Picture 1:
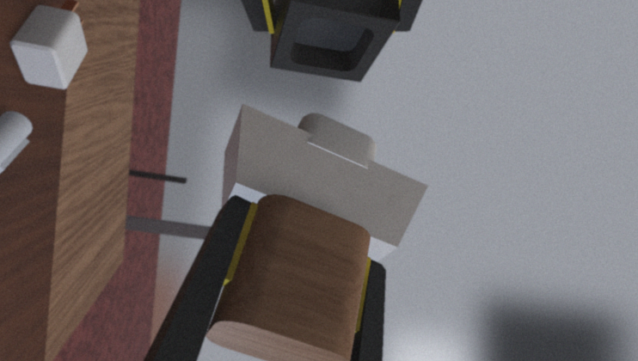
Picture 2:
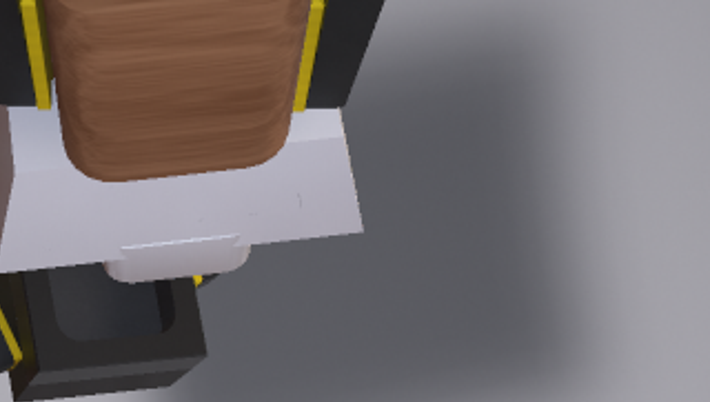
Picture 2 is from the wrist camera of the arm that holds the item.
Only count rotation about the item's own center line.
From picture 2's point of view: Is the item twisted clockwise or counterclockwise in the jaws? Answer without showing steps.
Counterclockwise

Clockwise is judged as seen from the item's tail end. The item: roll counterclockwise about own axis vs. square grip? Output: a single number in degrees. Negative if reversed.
+8

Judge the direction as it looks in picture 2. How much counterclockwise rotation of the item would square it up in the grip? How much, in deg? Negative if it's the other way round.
-8
